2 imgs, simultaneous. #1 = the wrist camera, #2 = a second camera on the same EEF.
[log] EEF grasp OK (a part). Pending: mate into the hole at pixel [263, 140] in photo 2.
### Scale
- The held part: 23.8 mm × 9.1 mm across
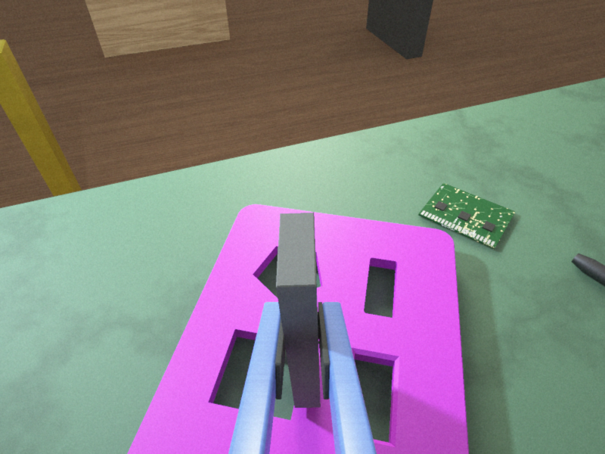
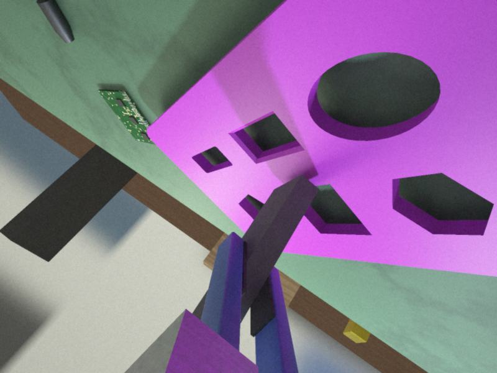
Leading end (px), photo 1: (307, 375)
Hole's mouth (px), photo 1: (371, 393)
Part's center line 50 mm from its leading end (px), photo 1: (301, 299)
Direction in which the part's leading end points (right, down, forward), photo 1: [0.04, 0.69, 0.72]
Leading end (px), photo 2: (295, 188)
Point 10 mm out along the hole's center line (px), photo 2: (249, 157)
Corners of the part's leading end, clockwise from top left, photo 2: (274, 188), (302, 173), (319, 188), (289, 201)
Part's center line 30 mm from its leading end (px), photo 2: (259, 246)
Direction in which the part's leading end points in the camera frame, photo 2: [0.52, -0.74, 0.43]
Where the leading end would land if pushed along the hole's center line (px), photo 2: (299, 183)
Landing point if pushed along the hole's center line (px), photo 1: (307, 379)
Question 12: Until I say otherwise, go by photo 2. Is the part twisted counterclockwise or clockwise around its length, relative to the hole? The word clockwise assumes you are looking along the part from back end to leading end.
Counterclockwise
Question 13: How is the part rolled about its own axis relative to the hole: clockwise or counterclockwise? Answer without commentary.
Counterclockwise
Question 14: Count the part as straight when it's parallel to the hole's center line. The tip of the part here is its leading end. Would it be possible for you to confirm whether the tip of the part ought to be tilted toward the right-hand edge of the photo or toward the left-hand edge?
It ought to be tilted toward the right-hand edge.
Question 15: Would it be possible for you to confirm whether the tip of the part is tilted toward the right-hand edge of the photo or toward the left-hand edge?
It is tilted toward the left-hand edge.
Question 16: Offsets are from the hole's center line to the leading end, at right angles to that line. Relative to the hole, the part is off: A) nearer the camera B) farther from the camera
B
